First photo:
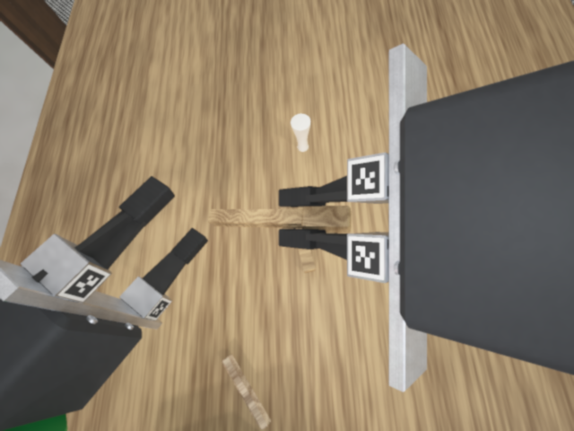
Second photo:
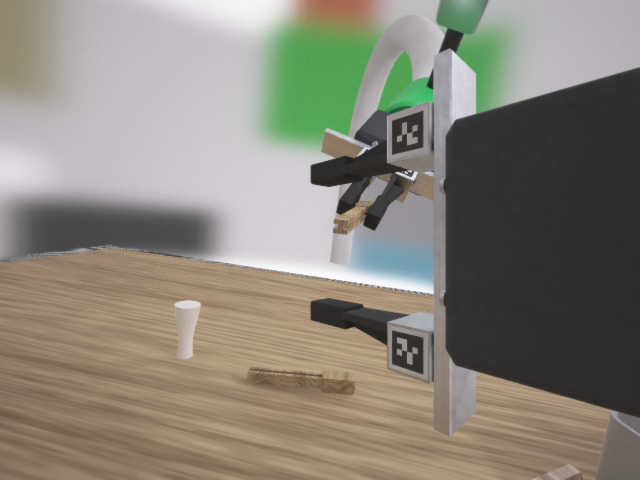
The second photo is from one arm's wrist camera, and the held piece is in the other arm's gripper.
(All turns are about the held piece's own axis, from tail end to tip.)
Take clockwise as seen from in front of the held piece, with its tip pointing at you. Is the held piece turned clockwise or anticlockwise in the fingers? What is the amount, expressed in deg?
Anticlockwise, 19 degrees

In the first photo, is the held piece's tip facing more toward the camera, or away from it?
Away

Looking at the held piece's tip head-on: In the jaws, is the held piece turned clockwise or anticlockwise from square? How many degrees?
Anticlockwise, 19 degrees

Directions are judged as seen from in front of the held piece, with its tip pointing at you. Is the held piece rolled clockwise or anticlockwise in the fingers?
Anticlockwise
